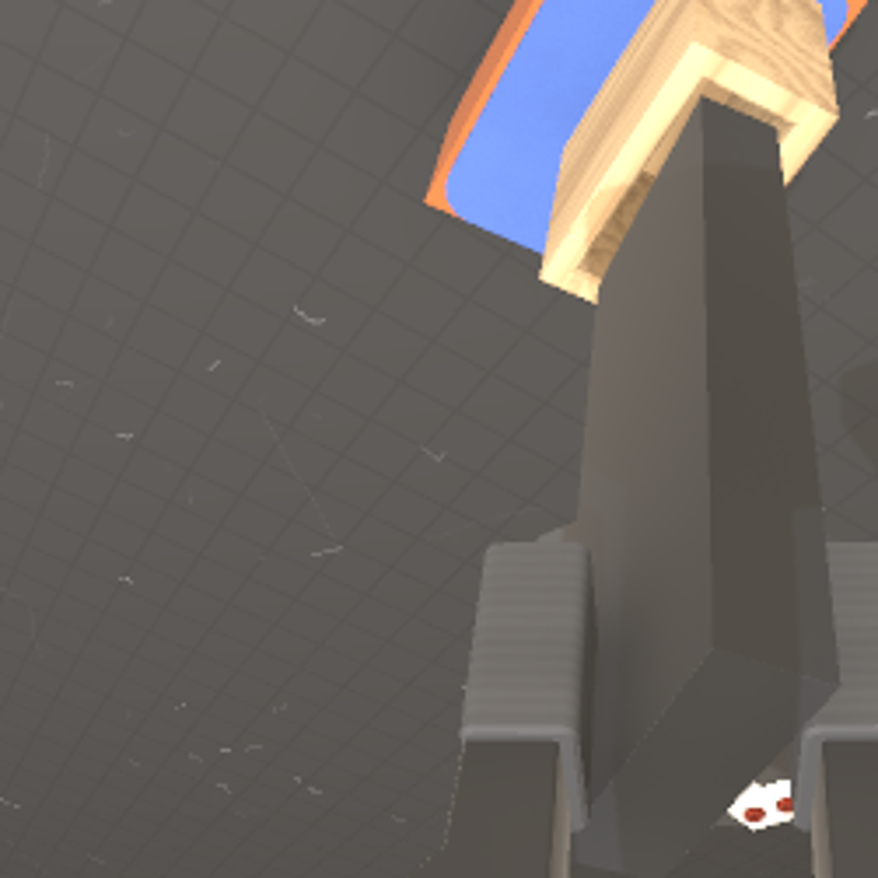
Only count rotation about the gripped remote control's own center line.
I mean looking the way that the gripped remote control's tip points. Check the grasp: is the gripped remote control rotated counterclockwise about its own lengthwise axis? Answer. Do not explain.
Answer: No
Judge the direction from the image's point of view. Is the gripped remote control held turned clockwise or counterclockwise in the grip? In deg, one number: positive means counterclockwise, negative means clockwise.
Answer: -26
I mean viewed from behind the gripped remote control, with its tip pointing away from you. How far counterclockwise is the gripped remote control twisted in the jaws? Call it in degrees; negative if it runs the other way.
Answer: -26
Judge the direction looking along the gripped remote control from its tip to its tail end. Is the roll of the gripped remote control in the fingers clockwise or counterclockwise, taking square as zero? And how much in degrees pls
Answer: Counterclockwise, 26°
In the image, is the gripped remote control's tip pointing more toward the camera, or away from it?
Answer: Away
